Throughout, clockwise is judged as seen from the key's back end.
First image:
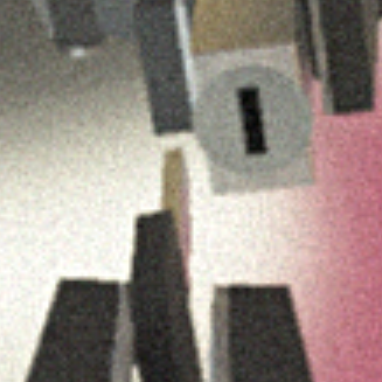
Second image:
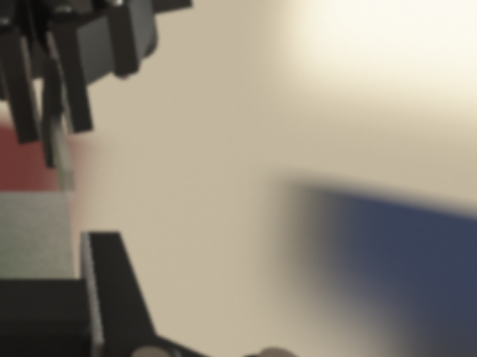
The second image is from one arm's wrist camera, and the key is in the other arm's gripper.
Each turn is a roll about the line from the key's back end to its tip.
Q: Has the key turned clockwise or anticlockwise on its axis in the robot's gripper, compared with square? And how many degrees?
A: 11° anticlockwise
